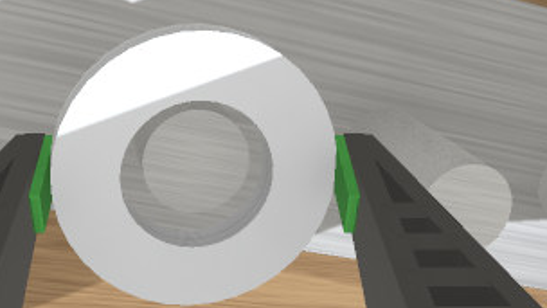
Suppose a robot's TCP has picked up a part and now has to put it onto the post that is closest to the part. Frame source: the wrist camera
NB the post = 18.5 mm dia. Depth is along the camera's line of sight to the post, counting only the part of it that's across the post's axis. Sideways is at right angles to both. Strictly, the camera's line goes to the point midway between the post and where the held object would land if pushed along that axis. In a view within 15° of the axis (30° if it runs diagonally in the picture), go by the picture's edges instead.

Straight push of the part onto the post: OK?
Yes. It's lined up and straight, so push it straight on.

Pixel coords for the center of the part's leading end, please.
(190, 162)

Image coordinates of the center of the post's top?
(196, 162)

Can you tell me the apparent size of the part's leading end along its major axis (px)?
276 px

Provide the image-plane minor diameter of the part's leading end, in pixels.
258 px

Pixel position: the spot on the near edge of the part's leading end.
(127, 39)

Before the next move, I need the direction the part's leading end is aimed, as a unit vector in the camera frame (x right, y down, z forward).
[-0.17, -0.35, 0.92]

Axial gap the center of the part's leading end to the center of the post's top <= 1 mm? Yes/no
yes

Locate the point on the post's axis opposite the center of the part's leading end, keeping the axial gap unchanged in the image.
(196, 162)

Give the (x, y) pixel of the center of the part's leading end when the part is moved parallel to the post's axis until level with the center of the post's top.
(190, 162)
